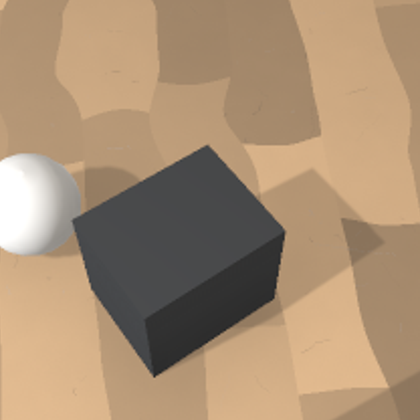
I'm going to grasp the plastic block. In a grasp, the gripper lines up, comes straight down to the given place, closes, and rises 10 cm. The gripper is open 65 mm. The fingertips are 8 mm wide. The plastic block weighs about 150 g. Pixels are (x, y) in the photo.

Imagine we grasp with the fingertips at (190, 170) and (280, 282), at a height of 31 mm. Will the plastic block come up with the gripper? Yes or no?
Yes
